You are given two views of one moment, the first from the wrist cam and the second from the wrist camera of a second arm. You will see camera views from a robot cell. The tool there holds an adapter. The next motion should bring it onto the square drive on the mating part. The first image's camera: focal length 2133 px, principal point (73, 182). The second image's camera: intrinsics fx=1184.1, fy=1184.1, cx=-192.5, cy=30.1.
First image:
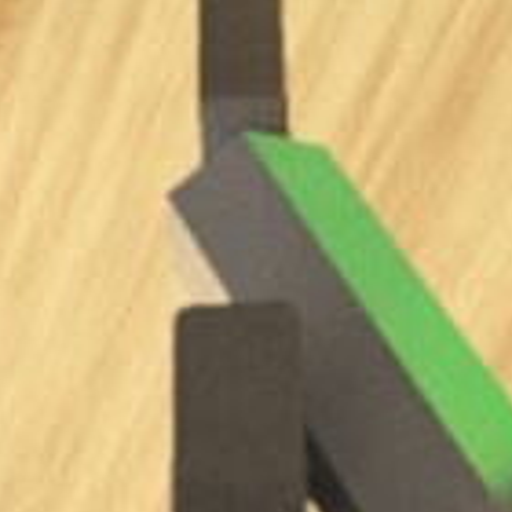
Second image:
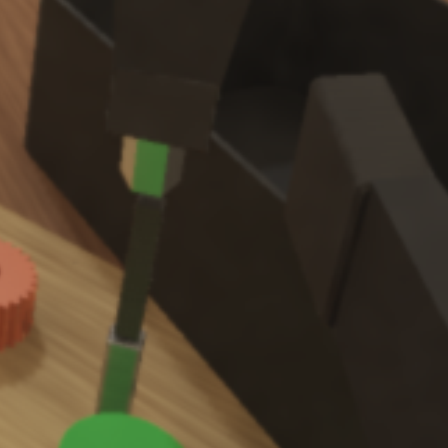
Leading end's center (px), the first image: (246, 204)
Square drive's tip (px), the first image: (245, 146)
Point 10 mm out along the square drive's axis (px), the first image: (247, 239)
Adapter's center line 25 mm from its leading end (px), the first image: (408, 451)
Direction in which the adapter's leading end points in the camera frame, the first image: [-0.33, -0.58, 0.75]
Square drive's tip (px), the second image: (152, 195)
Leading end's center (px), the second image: (150, 176)
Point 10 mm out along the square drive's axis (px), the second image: (159, 157)
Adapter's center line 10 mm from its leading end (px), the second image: (154, 147)
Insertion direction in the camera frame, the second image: [-0.05, 0.92, 0.38]
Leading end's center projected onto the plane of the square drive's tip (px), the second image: (146, 194)
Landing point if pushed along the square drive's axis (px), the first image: (245, 159)
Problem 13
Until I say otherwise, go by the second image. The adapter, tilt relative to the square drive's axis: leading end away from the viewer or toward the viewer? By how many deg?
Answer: Away, 22 degrees
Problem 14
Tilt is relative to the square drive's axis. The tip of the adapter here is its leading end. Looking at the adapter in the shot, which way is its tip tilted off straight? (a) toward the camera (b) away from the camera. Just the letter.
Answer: b
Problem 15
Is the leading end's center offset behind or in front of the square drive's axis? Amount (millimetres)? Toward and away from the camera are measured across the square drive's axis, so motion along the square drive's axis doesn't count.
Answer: Behind, 0.1 mm
